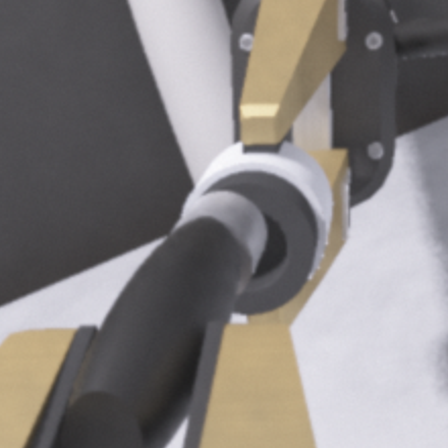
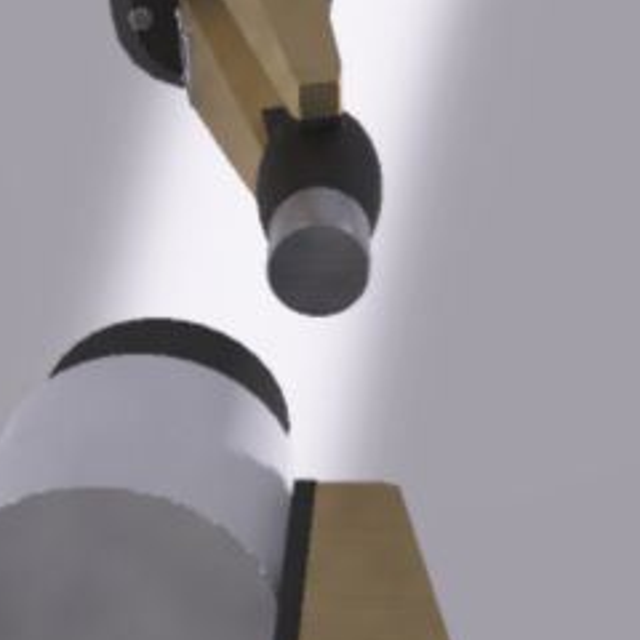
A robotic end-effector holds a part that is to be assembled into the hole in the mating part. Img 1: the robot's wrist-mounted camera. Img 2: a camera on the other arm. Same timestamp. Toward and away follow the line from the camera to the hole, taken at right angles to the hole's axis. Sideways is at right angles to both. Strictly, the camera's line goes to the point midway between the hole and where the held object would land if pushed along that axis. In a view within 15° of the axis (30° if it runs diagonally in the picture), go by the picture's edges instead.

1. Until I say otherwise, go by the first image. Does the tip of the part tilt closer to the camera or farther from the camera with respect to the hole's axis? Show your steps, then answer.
If it were straight, the part would be seen about 22° from end-on
It's seen about 27° from end-on
Its rear end leans 27 - 22 = 5° farther from the camera, so its tip points closer to the camera
Answer: Closer
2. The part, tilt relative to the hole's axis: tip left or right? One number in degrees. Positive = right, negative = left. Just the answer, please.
2
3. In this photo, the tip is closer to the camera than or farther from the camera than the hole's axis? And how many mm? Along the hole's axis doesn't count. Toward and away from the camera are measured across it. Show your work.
The first image: tip at (225, 230), hole at (246, 250)
The second image: tip at (319, 271), hole at (165, 424)
Let g be the gap along the axis, d the offset away from the first image's camera, and s the offset to the right in the first image
s ≈ -4.3 mm
In the first image it looks -1.4 mm out along the axis: 0.38 g + 0.92 d + 0.03 s = -1.4
In the second image it looks 20.1 mm out along the axis: 0.61 g - 0.53 d + 0.59 s = 20.1
Solving: g = 26.4 mm, d = -12.3 mm
Answer: 12.3 mm closer
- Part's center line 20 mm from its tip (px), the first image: (187, 296)
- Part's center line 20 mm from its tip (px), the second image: (319, 202)
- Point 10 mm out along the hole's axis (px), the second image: (182, 364)
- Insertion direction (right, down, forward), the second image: [0.02, 0.36, -0.93]
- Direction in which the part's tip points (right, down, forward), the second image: [0.08, 0.30, -0.95]
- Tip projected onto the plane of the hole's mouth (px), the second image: (301, 412)
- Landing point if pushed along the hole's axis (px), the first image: (251, 177)
